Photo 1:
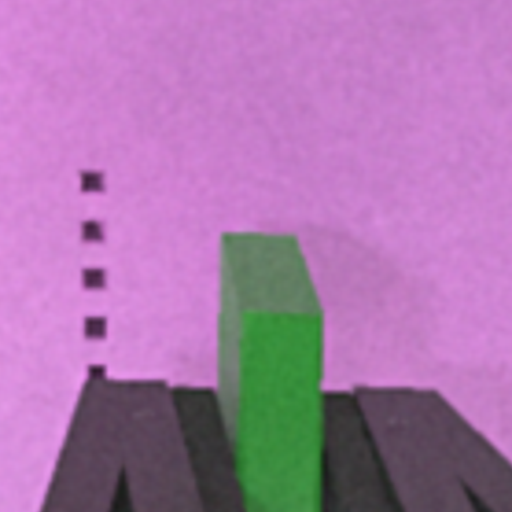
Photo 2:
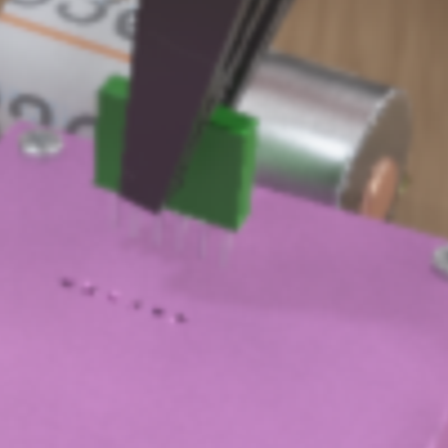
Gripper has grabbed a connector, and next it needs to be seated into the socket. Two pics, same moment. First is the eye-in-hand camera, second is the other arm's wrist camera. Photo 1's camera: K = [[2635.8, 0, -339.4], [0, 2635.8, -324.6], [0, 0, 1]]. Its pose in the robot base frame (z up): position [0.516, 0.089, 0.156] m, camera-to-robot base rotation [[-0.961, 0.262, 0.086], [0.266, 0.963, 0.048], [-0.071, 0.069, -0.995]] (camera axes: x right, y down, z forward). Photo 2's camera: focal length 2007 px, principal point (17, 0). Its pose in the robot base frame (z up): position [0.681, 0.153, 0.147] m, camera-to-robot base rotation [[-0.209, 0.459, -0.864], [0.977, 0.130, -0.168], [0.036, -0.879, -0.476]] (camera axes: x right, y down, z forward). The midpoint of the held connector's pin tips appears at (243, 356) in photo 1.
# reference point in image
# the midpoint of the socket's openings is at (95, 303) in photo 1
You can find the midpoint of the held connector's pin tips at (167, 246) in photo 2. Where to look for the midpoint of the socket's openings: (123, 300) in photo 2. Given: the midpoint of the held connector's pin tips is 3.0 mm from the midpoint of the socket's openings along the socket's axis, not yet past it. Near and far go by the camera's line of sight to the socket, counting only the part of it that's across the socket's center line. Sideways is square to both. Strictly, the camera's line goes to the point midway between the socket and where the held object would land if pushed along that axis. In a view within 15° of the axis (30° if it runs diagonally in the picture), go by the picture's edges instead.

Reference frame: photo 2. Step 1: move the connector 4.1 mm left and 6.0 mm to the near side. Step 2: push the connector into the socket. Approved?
No. Swing the connector's rear end 4 degrees to the far side, pivoting on its leading end. Twist it 3 degrees counterclockwise, as seen from its rear end. Then make that move, and push it straight in.
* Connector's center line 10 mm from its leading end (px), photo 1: (261, 427)
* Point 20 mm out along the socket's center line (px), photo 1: (137, 443)
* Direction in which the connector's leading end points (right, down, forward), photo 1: [0.13, -0.08, 0.99]
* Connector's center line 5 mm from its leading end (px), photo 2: (170, 208)
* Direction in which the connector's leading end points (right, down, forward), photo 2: [-0.01, 0.85, 0.53]
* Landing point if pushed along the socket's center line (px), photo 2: (165, 269)
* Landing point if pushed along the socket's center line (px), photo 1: (234, 337)
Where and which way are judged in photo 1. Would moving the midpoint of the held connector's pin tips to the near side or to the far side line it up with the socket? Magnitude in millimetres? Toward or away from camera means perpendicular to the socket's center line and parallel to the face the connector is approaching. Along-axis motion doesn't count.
4.0 mm to the near side
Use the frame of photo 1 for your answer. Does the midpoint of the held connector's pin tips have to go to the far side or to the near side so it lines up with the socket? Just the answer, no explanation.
Near side
